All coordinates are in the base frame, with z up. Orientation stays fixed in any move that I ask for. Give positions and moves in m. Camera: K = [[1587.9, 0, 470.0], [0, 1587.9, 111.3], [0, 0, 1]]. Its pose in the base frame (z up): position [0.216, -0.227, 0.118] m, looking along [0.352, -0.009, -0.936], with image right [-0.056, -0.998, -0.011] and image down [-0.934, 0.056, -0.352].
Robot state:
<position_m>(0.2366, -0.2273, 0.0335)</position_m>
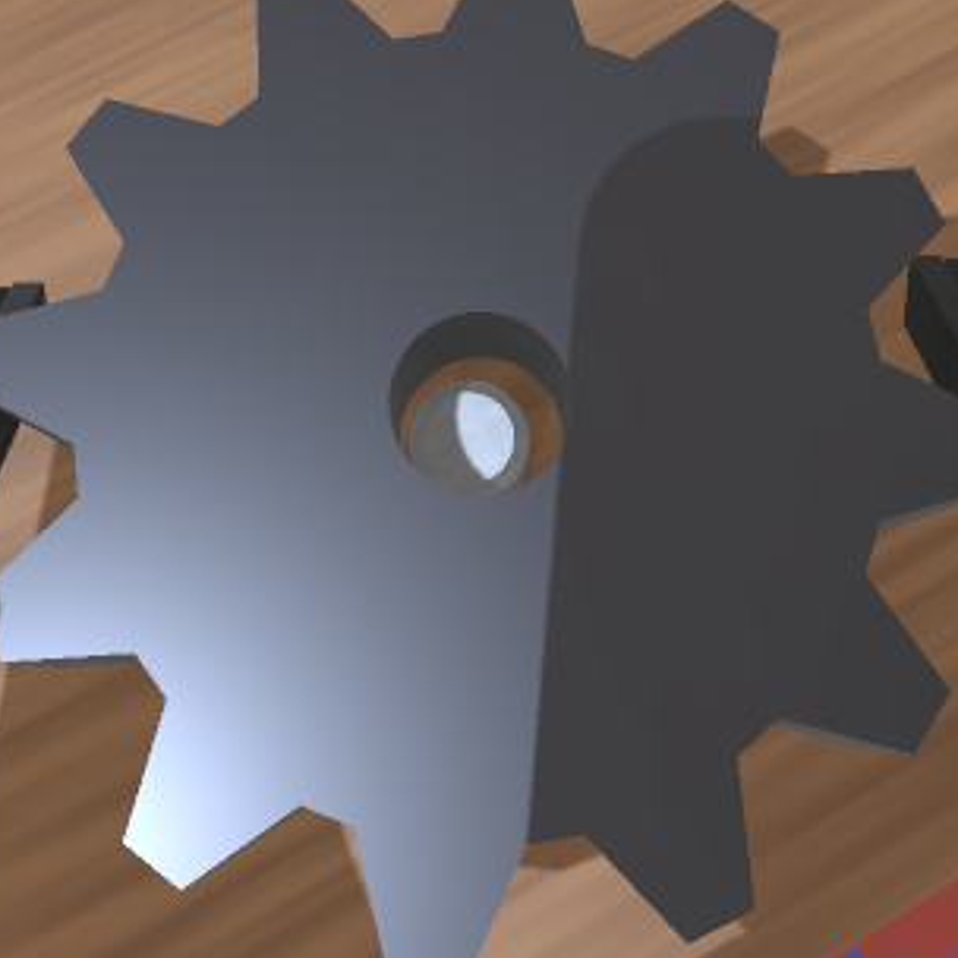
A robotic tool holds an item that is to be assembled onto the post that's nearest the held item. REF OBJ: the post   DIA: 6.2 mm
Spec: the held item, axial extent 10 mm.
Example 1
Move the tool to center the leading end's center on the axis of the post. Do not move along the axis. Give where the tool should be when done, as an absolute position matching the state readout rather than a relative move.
(0.2367, -0.2267, 0.0335)
